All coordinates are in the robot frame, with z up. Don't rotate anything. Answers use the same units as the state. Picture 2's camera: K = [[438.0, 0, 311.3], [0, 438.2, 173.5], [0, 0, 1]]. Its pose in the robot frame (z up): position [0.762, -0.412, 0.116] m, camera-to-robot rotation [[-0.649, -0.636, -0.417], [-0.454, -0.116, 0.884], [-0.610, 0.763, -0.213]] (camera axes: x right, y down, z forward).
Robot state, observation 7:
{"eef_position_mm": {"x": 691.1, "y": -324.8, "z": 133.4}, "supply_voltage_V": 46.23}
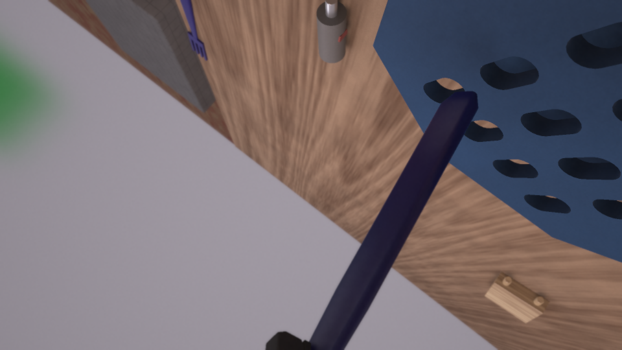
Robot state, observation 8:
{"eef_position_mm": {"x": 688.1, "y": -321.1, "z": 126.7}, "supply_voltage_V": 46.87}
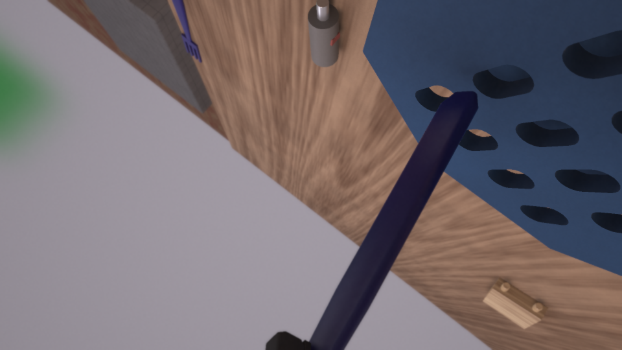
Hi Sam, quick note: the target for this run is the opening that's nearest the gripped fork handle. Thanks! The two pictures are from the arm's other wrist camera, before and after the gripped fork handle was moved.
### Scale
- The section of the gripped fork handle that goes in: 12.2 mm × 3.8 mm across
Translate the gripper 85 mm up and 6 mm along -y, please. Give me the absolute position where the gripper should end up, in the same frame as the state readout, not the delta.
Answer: {"x": 688.1, "y": -327.1, "z": 211.7}
